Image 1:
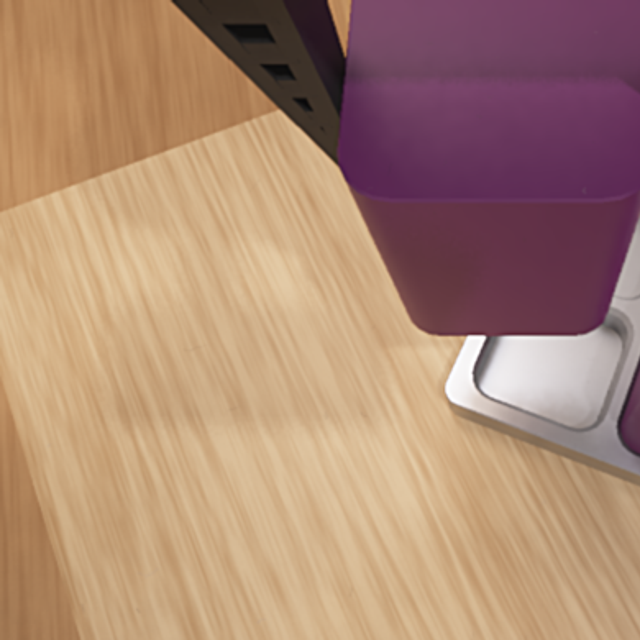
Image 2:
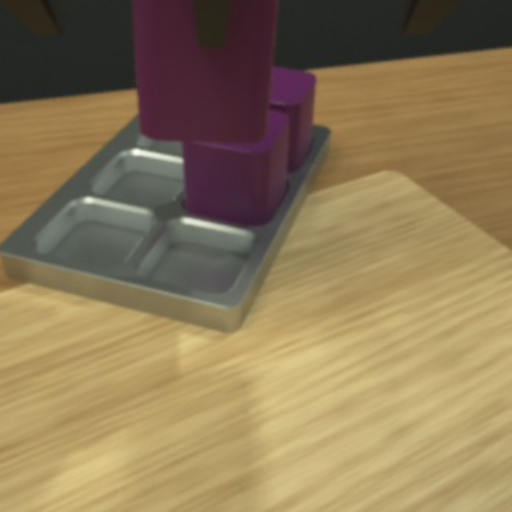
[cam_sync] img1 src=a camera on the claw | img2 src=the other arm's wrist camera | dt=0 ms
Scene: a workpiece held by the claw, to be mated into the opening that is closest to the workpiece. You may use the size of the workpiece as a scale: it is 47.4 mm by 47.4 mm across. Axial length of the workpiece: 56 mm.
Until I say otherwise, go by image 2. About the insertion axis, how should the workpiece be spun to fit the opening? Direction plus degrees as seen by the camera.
CW 21°
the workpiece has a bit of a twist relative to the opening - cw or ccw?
ccw
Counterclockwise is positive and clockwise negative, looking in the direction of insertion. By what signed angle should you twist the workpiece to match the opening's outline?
-21°
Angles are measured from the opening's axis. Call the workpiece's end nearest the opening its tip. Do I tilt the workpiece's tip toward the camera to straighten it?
Yes.
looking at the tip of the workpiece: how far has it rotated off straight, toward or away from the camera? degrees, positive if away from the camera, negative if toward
+3°
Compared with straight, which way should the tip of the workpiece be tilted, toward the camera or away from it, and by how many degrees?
Toward the camera, 3°
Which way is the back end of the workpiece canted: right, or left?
It's canted right.
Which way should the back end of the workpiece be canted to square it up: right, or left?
It should be canted left.
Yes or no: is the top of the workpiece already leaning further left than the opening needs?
no
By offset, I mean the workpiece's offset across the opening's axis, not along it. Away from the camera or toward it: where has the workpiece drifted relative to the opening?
Toward it
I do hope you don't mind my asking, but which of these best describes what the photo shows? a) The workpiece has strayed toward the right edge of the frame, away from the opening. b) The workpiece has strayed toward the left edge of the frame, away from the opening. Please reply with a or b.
a
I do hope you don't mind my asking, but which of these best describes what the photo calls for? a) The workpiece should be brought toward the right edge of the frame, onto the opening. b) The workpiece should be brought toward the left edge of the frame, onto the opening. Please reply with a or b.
b
